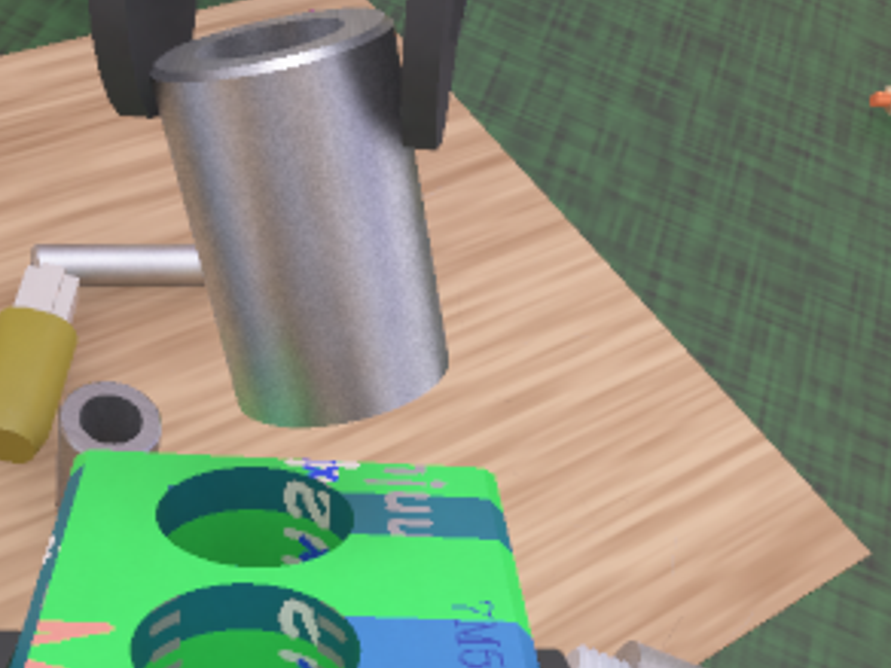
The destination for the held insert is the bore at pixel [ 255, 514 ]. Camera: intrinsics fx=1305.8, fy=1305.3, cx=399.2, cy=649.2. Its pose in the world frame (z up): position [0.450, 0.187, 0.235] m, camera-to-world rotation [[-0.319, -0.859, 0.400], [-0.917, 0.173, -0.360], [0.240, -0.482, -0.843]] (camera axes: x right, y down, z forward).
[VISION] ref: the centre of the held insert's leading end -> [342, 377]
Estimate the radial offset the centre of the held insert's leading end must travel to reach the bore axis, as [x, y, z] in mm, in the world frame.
[5.7, 6.0, -2.7]
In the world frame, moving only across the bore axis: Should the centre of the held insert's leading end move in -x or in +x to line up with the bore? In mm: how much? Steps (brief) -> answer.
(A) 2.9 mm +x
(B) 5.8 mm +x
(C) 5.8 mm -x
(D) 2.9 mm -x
Move right ≈ -7.9 mm, along [-0.32, -0.94, 0.15]
Move away from the camera ≈ 3.8 mm, along [0.85, -0.35, -0.40]
x: -7.9 × -0.32 + 3.8 × 0.85 = 5.8 mm
Final answer: B
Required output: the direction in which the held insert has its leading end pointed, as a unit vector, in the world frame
[-0.52, -0.23, -0.82]
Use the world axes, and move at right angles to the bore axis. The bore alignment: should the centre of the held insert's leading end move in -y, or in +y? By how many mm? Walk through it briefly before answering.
Move right ≈ -7.9 mm, along [-0.32, -0.94, 0.15]
Move away from the camera ≈ 3.8 mm, along [0.85, -0.35, -0.40]
y: -7.9 × -0.94 + 3.8 × -0.35 = 6.1 mm
Final answer: 6.1 mm +y
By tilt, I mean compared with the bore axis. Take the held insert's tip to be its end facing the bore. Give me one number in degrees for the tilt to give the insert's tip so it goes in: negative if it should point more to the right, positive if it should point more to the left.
+15°
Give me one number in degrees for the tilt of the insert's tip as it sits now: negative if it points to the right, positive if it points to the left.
-15°
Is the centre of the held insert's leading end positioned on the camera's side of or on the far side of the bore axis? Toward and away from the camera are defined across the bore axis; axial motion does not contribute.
Camera's side
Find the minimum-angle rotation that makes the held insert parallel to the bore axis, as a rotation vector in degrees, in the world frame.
[12, -7, -6]
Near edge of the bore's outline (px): [251, 567]
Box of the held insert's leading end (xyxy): [237, 333, 449, 428]
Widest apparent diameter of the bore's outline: 198 px
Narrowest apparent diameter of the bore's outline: 101 px
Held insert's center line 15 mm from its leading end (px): [307, 215]
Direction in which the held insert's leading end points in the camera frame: [0.18, 0.80, 0.57]
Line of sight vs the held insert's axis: 67 deg
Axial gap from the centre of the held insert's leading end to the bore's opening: 17.1 mm
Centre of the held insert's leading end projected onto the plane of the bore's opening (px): [333, 537]
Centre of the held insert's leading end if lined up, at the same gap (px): [258, 356]
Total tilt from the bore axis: 15 deg
